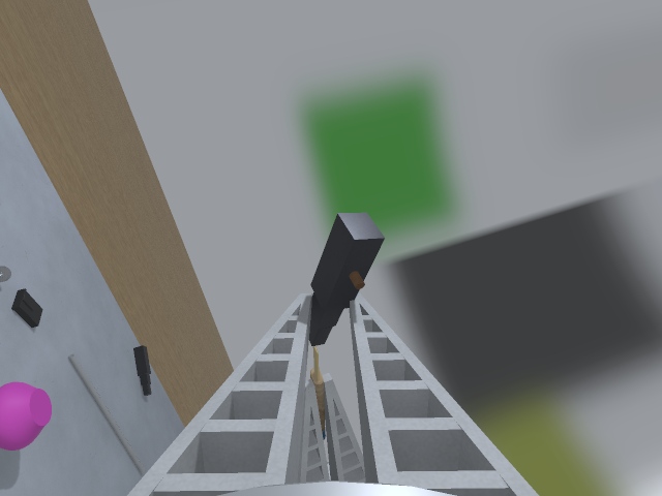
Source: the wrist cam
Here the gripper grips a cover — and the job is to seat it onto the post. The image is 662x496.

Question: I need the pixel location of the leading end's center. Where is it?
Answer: (313, 334)
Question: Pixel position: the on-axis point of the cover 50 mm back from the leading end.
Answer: (350, 250)
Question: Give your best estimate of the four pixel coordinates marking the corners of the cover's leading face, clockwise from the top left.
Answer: (302, 325), (315, 323), (325, 344), (311, 346)
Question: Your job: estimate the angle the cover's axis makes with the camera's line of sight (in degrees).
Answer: 40°
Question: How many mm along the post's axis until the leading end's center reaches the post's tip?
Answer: 17.2 mm
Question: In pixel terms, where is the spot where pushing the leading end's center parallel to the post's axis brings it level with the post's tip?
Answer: (314, 358)
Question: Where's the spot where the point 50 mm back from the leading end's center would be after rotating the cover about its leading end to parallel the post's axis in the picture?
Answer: (309, 245)
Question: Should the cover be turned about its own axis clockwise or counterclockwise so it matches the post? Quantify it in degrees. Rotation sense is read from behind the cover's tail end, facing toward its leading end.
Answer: Clockwise, 2°
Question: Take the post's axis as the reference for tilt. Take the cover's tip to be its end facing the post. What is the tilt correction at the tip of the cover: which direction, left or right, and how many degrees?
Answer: Right, 17°
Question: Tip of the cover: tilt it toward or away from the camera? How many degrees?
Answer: Toward, 2°
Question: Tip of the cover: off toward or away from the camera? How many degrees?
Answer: Away, 2°
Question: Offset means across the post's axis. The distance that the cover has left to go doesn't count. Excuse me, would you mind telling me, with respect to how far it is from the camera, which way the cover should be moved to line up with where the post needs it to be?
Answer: Farther from the camera
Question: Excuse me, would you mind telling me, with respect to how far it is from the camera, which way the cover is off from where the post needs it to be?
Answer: Too near the camera
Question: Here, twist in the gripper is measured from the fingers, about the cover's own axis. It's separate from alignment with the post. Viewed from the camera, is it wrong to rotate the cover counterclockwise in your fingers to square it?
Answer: Yes
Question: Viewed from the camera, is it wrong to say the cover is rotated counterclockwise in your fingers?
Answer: No
